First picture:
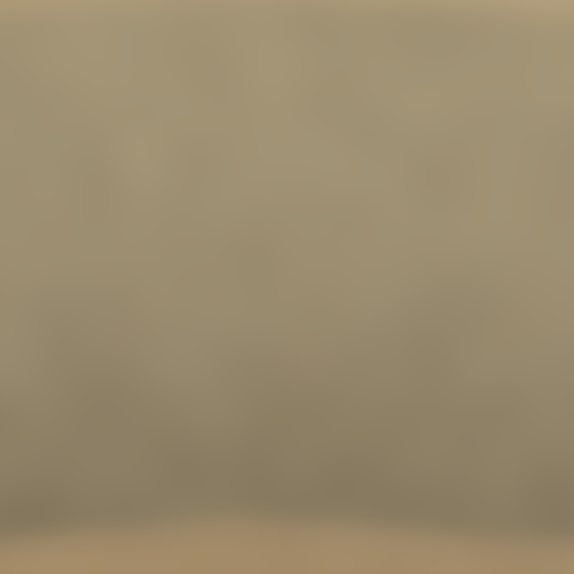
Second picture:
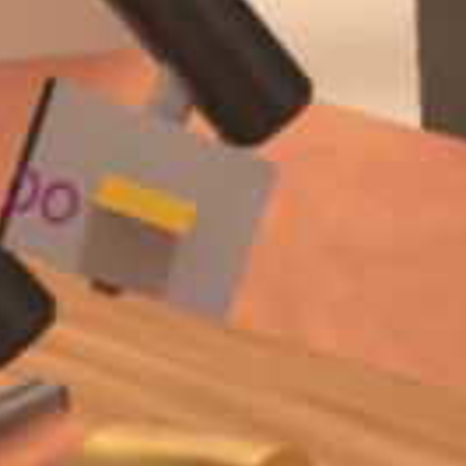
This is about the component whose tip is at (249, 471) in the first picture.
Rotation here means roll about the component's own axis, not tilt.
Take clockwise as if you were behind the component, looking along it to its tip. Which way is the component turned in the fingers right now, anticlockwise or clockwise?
clockwise
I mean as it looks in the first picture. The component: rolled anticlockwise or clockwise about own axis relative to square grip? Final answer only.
clockwise
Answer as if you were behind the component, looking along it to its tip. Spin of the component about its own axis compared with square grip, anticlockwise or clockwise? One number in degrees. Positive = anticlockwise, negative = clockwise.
-29.7
